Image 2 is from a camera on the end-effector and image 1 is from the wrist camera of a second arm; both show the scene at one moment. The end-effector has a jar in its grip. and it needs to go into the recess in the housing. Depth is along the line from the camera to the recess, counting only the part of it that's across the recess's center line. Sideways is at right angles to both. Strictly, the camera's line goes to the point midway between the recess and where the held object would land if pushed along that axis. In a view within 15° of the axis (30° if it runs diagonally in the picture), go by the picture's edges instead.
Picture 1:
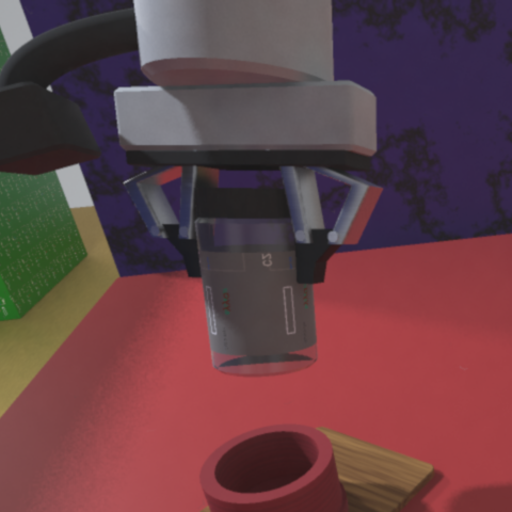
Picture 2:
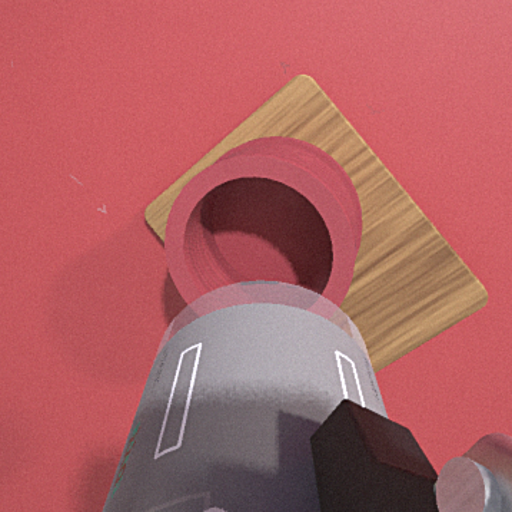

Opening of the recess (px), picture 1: [267, 460]
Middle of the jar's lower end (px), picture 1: [267, 364]
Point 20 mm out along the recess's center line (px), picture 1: [258, 426]
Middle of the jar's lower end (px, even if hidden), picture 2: [262, 368]
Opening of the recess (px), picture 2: [255, 252]
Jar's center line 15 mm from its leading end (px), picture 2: [261, 423]
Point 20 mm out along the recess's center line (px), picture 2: [239, 277]
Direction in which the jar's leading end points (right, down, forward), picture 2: [0.01, -0.30, 0.95]
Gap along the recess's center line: 46 mm
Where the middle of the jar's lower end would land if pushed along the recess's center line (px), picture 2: [292, 284]
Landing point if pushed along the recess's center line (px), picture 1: [286, 442]

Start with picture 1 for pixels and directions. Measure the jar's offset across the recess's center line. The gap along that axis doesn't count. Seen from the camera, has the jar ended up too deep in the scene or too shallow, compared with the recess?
Too deep

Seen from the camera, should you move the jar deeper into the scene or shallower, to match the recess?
Shallower

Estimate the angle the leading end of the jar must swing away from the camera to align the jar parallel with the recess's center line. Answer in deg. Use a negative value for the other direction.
11

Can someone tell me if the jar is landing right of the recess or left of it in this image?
It's landing right of it.

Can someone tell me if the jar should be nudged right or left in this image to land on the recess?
It should be nudged left.

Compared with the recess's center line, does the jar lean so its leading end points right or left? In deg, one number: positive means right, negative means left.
-8

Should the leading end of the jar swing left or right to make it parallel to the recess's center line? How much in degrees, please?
8° right

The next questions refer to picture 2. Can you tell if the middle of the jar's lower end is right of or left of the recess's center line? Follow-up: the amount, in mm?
15 mm right

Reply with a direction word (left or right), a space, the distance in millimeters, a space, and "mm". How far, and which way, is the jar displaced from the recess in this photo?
right 15 mm

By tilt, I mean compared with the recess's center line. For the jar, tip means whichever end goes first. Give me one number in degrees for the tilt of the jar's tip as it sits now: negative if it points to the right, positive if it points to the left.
+14°

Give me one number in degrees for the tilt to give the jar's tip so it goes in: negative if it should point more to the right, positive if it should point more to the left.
-14°
